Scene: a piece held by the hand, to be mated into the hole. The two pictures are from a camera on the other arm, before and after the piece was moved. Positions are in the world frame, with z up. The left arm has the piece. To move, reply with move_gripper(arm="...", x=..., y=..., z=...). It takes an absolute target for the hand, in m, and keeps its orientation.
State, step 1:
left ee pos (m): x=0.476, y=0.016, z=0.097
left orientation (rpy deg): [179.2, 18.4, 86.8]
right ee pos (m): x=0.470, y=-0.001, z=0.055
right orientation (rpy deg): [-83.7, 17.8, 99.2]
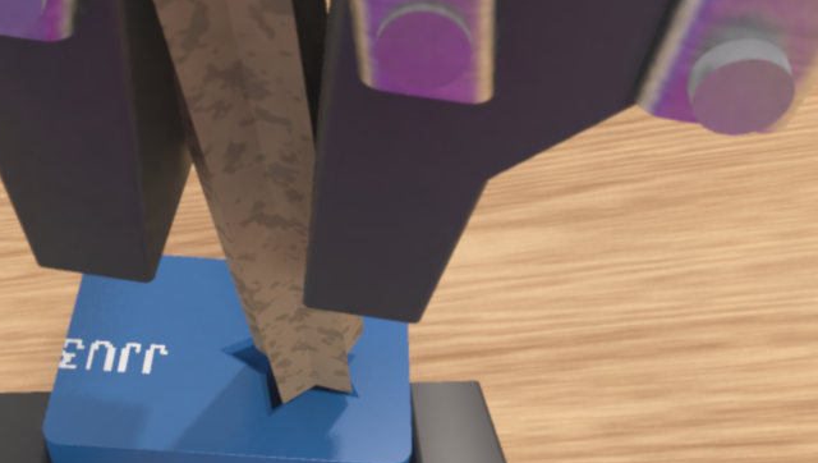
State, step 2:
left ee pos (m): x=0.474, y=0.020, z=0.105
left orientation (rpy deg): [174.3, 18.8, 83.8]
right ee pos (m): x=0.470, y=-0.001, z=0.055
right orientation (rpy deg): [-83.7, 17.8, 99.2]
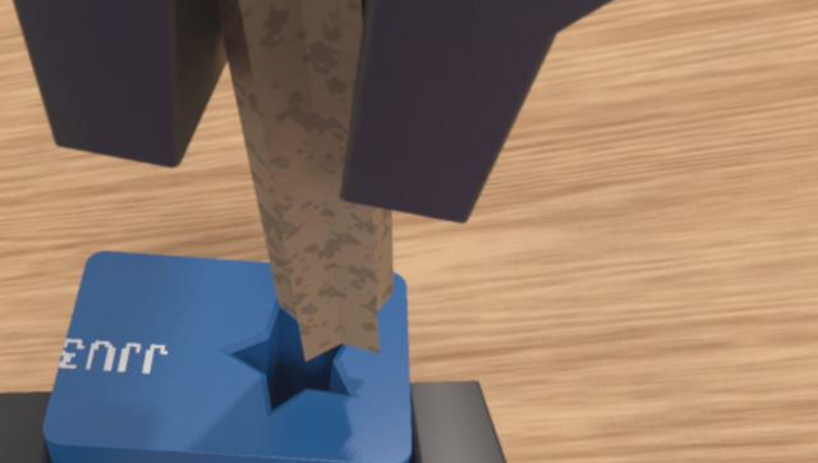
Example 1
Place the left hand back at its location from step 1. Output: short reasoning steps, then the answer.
Now at x=0.474, y=0.020, z=0.105
Move by x=0.002, y=-0.004, z=-0.008
x: 0.474 + 0.002 = 0.476
y: 0.020 - 0.004 = 0.016
z: 0.105 - 0.008 = 0.097
Answer: move_gripper(arm="left", x=0.476, y=0.016, z=0.097)

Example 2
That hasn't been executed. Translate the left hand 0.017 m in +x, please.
move_gripper(arm="left", x=0.491, y=0.020, z=0.105)

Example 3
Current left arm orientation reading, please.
[174.3, 18.8, 83.8]
